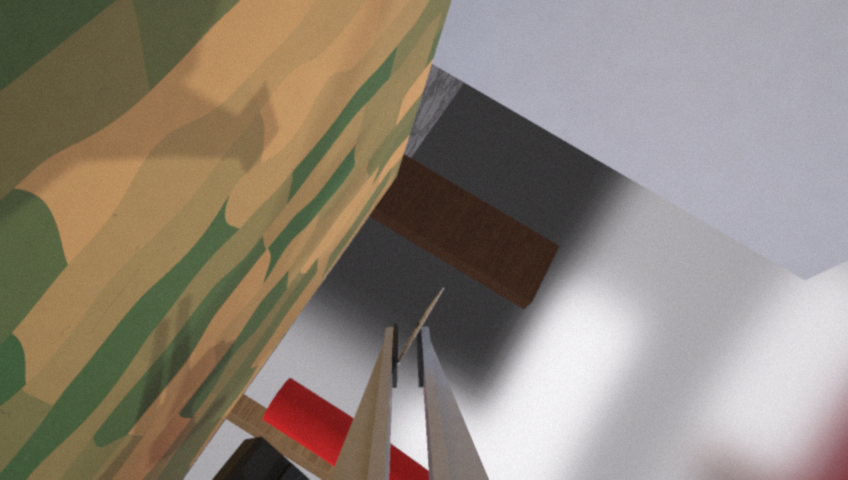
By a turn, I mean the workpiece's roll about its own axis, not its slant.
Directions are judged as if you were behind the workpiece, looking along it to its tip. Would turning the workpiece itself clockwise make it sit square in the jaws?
no
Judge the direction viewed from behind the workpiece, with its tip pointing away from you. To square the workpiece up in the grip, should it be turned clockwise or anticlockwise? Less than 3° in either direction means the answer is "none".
anticlockwise
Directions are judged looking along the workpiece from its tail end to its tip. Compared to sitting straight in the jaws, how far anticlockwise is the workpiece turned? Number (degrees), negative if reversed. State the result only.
-32
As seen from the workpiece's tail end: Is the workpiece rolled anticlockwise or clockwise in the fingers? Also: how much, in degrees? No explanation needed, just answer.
32° clockwise
